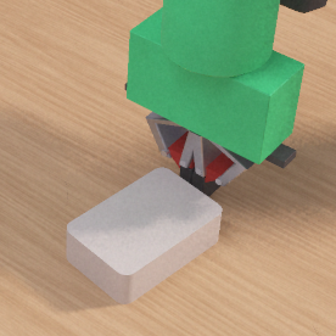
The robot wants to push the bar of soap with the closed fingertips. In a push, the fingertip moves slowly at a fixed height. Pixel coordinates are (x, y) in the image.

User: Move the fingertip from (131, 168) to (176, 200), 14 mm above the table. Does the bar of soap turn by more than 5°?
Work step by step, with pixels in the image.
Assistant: In the image, it goes mostly right.
The center of mass is at (144, 233).
The push's line passes above the center of mass.
Pushing right, above the center of mass, turns it clockwise.
Answer: Yes
